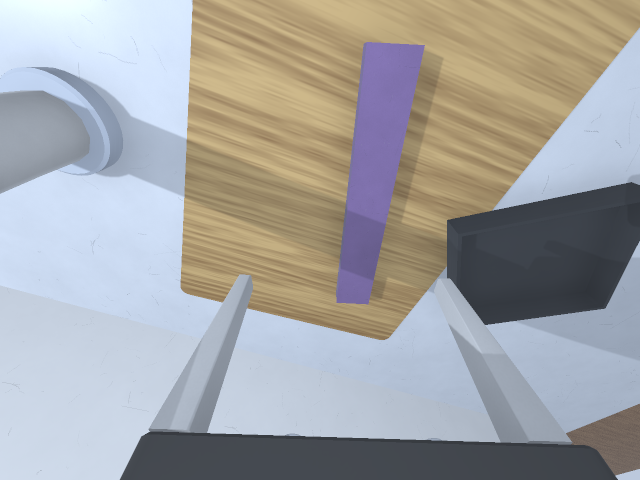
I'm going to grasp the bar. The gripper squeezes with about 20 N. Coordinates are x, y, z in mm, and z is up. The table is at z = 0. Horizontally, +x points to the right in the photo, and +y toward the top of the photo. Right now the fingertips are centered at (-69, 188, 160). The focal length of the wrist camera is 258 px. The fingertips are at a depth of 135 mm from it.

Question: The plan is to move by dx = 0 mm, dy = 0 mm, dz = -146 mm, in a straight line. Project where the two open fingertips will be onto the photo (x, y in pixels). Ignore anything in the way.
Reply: (287, 179) and (384, 180)

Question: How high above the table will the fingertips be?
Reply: 14 mm

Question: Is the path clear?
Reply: No.
